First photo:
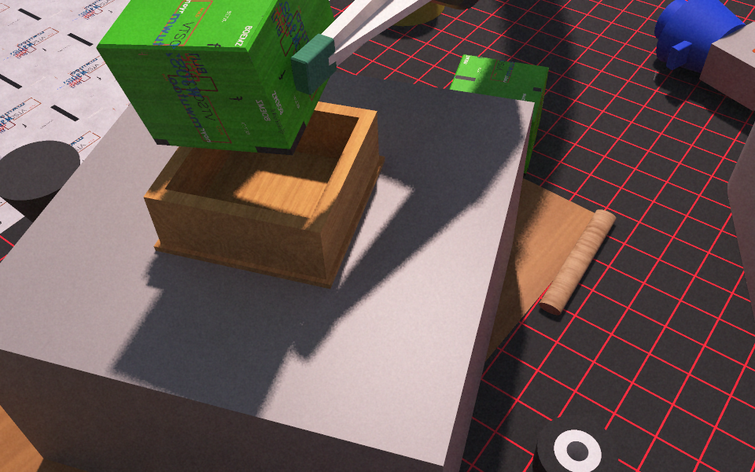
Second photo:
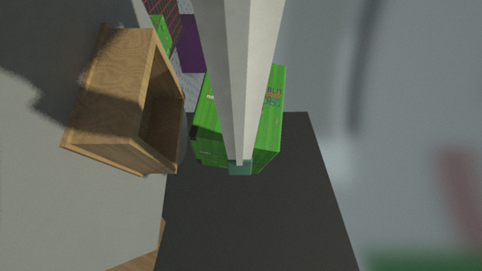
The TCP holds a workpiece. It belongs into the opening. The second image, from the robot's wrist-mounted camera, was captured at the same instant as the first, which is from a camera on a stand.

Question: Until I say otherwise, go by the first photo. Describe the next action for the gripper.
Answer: Swing the workpiece's rear end 11° right, pivoting on its leading end. Shift the workpiece 2.6 mm closer to the camera. Then push it straight in.
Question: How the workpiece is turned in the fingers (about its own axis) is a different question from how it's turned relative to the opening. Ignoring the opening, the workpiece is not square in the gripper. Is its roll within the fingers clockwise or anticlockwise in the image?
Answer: Anticlockwise
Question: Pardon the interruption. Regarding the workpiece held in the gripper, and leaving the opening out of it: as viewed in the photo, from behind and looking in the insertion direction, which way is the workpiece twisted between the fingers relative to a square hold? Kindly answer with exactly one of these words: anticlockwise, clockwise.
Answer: anticlockwise
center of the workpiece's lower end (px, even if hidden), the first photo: [252, 97]
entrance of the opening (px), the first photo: [266, 151]
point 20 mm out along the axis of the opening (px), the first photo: [258, 110]
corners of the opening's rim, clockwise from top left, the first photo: [228, 95], [359, 117], [310, 218], [164, 189]
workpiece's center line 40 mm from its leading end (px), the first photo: [210, 4]
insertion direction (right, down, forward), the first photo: [0.03, 0.67, 0.74]
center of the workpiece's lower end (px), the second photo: [203, 113]
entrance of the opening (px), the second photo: [166, 111]
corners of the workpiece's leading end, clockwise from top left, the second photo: [210, 52], [211, 100], [197, 161], [188, 134]
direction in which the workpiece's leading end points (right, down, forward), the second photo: [-0.98, -0.18, -0.05]
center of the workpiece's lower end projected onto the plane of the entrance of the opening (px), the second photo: [165, 113]
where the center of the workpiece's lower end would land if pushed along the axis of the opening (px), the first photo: [262, 148]
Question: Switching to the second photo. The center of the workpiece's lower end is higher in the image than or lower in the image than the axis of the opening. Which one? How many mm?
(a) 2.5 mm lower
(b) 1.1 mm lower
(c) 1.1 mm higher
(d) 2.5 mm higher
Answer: b
